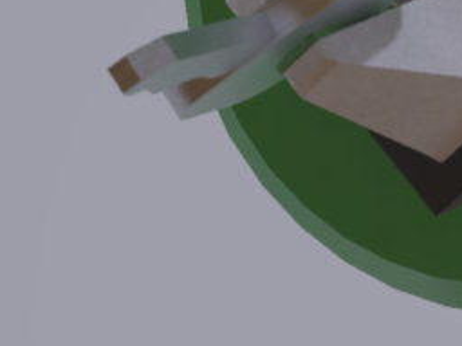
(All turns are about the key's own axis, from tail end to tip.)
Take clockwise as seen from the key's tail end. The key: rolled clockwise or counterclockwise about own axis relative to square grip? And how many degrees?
counterclockwise, 7°
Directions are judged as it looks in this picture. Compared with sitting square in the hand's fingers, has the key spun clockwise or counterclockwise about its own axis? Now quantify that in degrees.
clockwise, 7°
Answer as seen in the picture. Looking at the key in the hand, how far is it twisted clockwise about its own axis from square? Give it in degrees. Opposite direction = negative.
+7
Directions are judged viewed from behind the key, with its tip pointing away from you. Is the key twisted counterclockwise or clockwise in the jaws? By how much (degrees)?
counterclockwise, 7°
